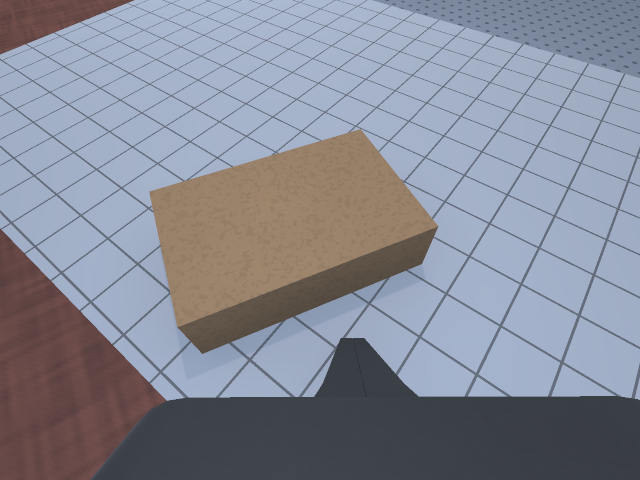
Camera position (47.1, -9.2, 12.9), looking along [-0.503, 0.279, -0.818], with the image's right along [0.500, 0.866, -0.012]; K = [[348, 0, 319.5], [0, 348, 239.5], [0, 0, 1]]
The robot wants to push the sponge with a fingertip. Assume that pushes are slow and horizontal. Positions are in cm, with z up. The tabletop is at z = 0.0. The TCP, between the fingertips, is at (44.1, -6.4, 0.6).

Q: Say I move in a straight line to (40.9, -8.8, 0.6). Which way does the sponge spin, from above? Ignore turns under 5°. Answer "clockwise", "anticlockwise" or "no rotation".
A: clockwise
